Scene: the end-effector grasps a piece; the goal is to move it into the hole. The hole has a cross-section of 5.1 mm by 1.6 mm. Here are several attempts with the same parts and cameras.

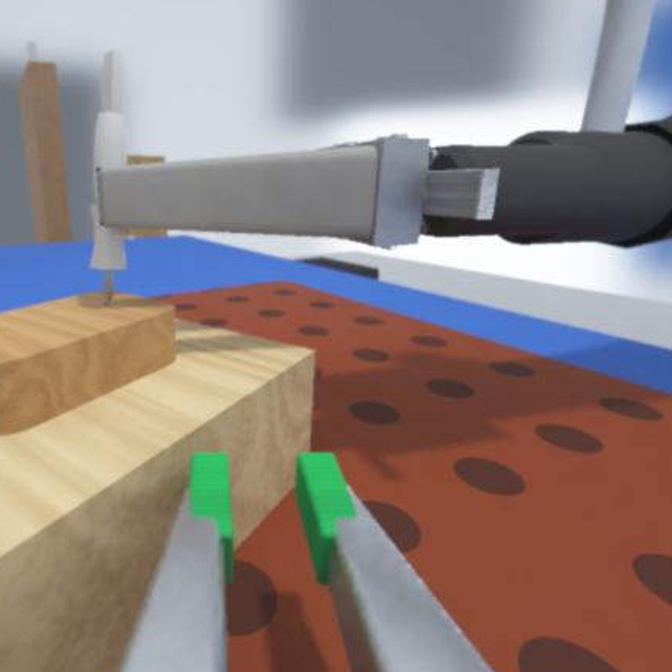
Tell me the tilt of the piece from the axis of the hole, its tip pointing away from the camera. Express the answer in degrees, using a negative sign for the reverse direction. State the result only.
-3
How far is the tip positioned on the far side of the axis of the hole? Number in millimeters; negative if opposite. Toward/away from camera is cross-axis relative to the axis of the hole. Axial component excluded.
-0.1
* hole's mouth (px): [108, 304]

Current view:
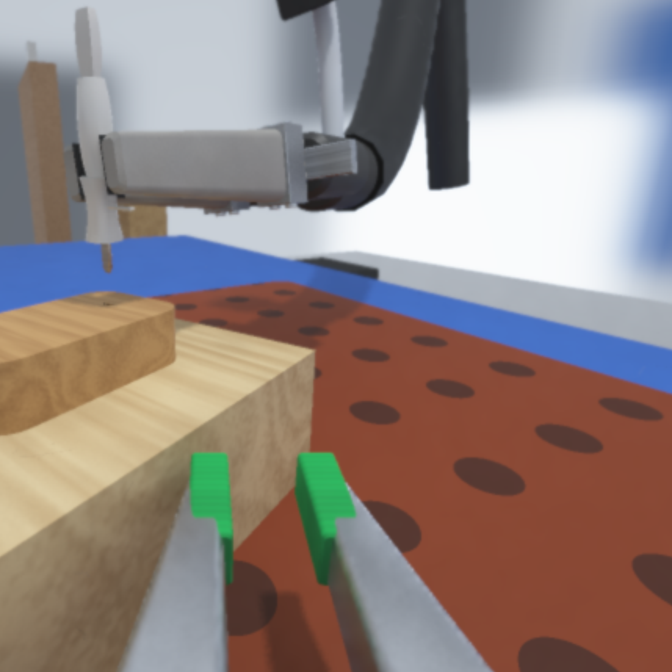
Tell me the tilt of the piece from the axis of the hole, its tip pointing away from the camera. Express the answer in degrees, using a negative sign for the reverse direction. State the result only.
4
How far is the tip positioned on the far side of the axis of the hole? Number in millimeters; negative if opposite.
1.9
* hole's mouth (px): [108, 304]
